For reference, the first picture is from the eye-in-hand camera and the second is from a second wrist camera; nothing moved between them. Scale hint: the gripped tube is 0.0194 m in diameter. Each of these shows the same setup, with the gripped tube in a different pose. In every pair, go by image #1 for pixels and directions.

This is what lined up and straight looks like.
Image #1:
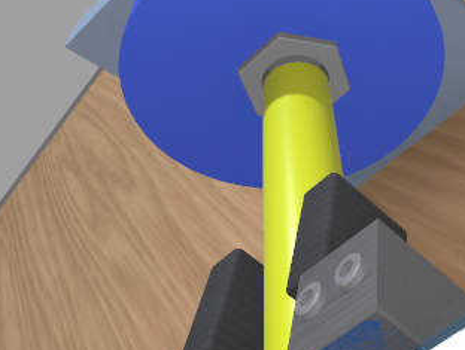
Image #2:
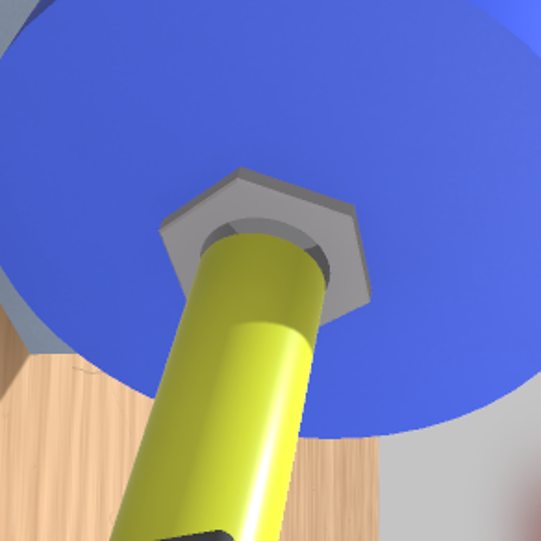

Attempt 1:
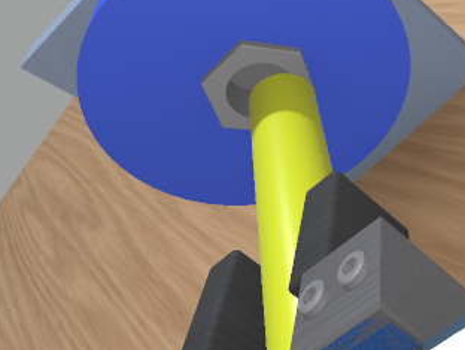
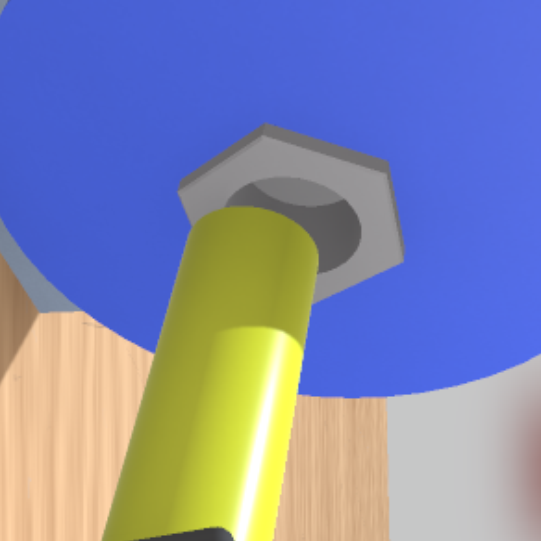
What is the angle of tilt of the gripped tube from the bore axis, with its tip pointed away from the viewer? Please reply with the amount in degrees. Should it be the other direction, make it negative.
0
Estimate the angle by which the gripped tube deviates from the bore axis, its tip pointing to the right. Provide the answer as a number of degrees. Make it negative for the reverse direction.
0
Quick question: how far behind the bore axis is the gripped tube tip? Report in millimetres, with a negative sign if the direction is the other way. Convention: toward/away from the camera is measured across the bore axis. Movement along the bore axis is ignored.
2.8
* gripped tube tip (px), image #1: (282, 100)
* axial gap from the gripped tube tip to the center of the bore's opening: 2.2 mm

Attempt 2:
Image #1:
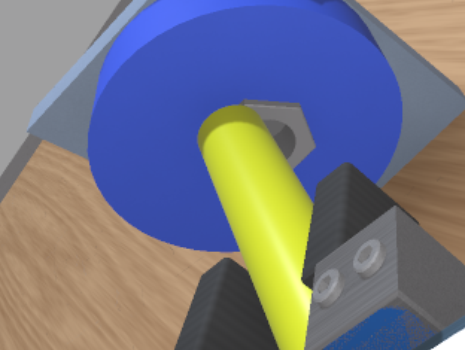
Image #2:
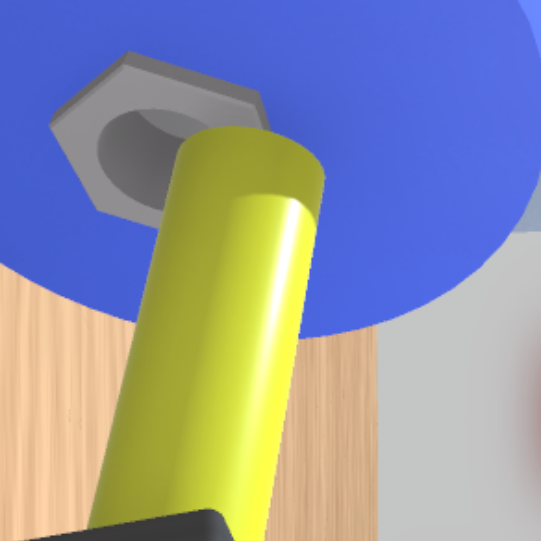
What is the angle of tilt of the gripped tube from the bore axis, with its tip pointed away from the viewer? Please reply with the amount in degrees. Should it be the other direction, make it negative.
6
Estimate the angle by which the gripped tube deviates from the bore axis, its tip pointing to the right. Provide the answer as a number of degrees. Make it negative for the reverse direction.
-10
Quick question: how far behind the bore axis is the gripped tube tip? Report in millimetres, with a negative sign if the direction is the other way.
-9.0
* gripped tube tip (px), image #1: (231, 134)
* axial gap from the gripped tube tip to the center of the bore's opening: 2.8 mm
